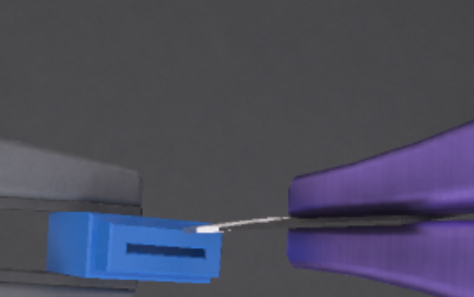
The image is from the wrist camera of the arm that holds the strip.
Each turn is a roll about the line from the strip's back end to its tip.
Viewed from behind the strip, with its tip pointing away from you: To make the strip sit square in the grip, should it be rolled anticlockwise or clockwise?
Clockwise
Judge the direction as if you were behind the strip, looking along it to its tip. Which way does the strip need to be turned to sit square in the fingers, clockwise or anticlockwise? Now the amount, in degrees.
10° clockwise
